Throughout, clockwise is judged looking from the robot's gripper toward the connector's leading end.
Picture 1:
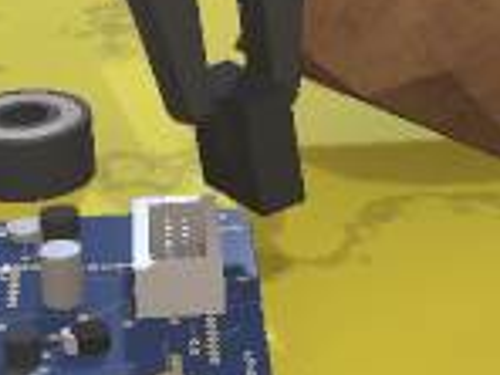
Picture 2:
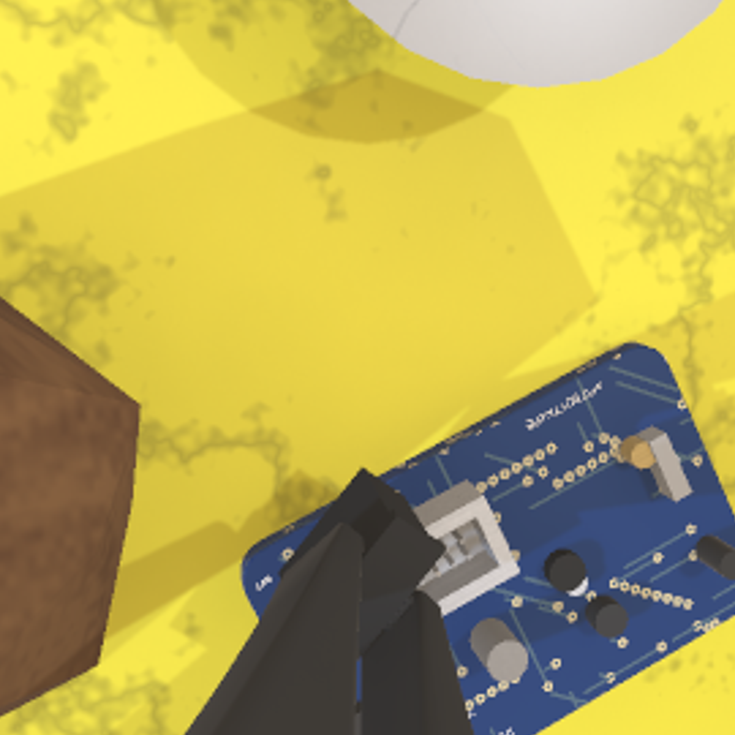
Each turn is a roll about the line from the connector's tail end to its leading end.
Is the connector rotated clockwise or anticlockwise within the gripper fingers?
Anticlockwise
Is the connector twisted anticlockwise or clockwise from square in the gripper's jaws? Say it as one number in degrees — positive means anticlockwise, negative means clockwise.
+6
